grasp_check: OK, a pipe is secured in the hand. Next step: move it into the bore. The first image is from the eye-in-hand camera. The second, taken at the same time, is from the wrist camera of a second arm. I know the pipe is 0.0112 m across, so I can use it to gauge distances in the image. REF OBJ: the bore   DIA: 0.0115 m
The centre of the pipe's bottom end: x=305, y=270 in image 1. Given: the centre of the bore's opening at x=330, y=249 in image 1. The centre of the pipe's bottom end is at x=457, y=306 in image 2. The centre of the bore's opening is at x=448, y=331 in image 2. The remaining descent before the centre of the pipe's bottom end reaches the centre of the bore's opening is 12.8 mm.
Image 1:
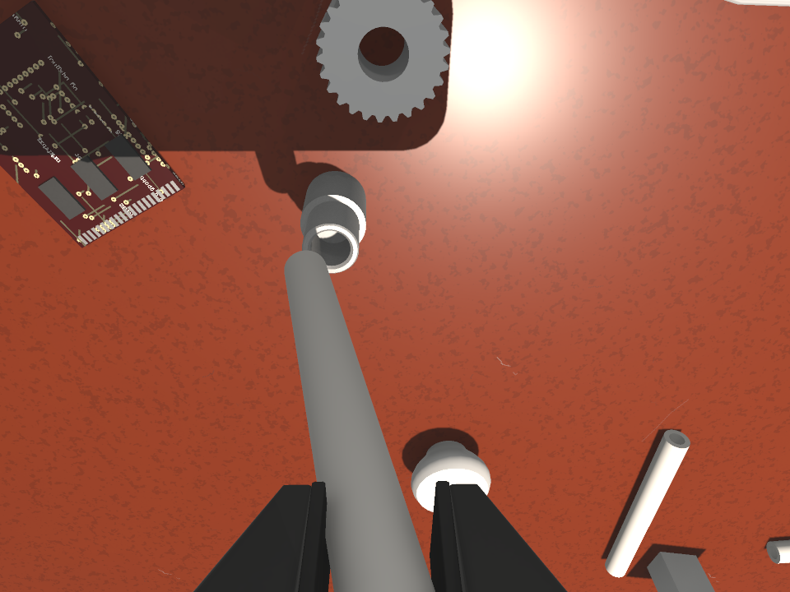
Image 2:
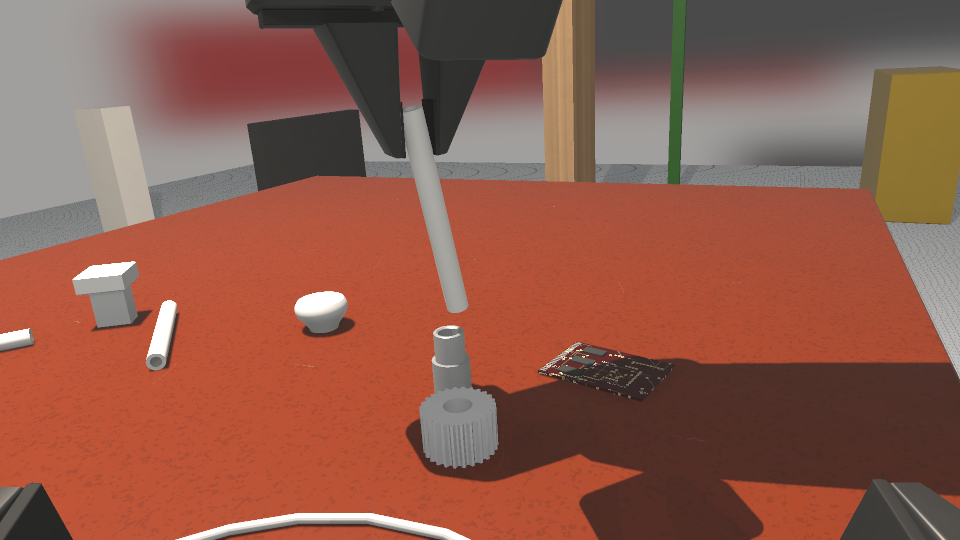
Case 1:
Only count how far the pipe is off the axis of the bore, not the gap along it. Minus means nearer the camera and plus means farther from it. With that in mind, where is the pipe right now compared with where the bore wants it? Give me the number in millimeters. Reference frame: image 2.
+1 mm

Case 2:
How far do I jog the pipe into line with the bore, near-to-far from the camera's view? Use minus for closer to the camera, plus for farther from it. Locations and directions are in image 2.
-1 mm

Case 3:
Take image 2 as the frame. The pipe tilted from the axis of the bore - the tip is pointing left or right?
Right

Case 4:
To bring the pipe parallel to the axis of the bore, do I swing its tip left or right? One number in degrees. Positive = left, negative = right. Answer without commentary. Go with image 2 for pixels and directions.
8

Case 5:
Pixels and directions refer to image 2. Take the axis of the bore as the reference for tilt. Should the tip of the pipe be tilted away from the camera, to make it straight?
No

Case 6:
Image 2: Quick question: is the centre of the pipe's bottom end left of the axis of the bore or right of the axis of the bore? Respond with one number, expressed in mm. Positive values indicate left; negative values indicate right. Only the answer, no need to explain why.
-6
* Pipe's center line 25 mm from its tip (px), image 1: x=316, y=313
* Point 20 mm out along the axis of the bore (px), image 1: x=326, y=287
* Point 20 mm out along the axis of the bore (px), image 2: x=445, y=295
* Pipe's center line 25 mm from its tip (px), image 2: x=447, y=265
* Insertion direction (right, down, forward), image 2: [0.06, 0.95, 0.31]
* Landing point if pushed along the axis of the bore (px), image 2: x=459, y=329
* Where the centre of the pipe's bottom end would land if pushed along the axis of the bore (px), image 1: x=309, y=247

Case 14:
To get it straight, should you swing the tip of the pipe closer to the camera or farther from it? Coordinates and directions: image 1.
closer

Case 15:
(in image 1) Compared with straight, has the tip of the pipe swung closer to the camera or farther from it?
farther
